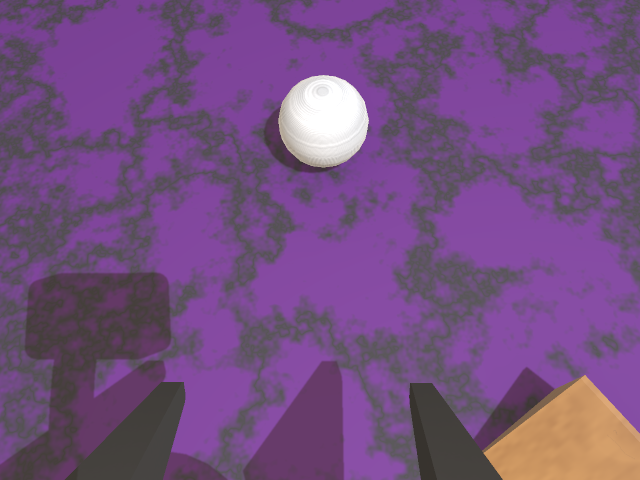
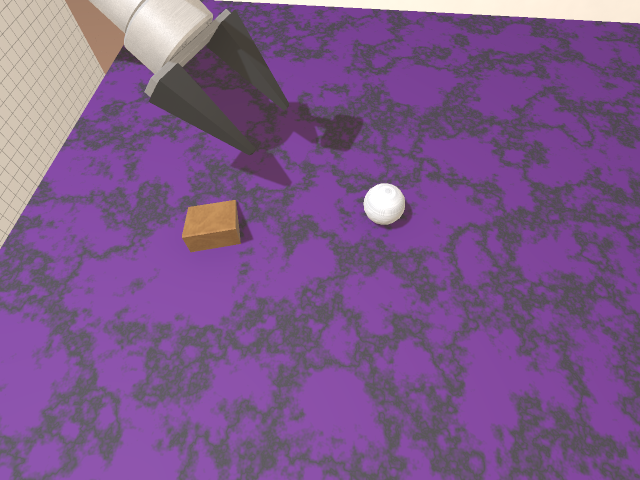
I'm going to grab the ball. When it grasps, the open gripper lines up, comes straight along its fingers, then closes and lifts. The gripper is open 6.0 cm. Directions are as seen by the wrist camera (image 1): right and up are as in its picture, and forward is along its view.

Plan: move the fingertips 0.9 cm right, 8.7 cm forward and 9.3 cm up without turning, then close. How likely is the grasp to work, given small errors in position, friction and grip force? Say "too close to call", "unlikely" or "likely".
likely
